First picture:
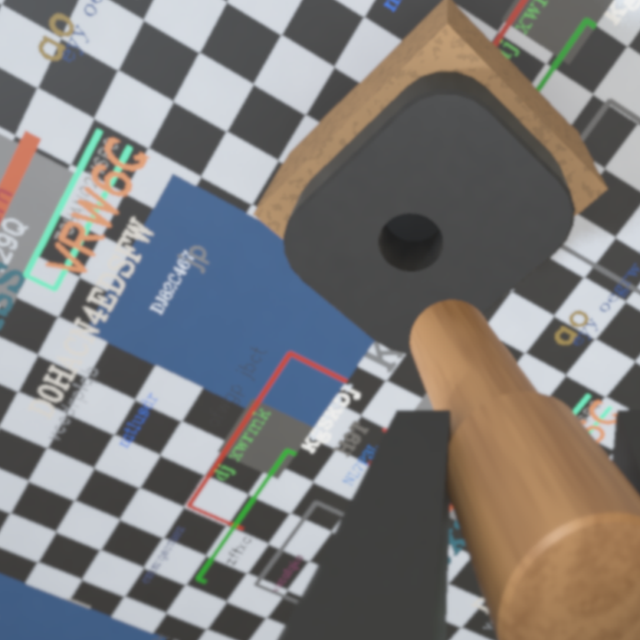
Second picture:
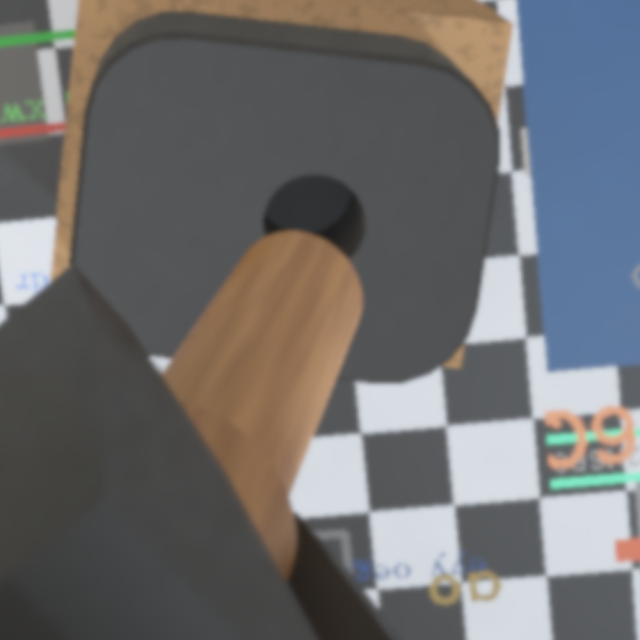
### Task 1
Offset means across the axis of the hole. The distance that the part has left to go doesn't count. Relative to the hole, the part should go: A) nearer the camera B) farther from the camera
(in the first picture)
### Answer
B
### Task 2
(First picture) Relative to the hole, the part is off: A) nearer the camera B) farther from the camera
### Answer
A
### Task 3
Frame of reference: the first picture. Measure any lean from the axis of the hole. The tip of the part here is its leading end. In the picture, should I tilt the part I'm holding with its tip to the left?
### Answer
No
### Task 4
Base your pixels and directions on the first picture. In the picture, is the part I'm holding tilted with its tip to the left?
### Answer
Yes
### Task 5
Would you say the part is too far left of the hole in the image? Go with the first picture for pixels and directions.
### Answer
No
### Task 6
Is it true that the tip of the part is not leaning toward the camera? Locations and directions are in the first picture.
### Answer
Yes
